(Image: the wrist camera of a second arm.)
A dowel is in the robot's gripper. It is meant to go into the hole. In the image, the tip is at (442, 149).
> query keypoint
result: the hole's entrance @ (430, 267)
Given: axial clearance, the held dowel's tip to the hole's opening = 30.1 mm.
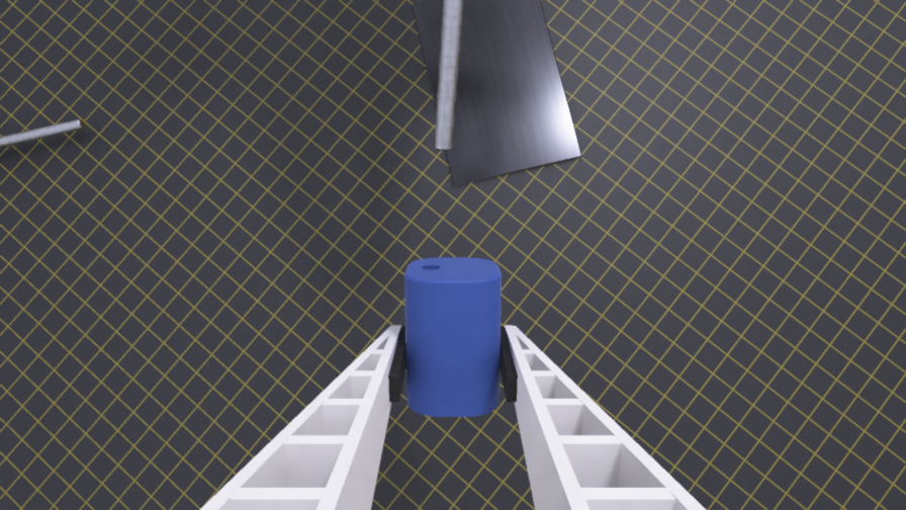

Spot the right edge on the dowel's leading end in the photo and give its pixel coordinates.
(450, 149)
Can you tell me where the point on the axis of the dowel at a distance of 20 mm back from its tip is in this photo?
(448, 63)
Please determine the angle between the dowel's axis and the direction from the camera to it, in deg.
79.0
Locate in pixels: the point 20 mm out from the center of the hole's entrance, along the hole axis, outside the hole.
(430, 190)
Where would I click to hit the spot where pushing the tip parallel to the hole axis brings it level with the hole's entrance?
(443, 266)
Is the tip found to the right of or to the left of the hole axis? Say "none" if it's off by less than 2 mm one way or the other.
right
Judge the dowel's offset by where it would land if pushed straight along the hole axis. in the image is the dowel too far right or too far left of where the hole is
too far right
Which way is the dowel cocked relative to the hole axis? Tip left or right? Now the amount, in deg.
4.3 degrees left
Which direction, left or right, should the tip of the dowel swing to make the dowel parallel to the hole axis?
right
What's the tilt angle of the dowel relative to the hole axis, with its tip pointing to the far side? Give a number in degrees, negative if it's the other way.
11.4
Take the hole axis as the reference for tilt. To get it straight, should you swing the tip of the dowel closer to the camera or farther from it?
closer
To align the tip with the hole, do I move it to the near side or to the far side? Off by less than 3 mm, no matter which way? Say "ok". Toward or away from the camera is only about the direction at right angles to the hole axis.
ok
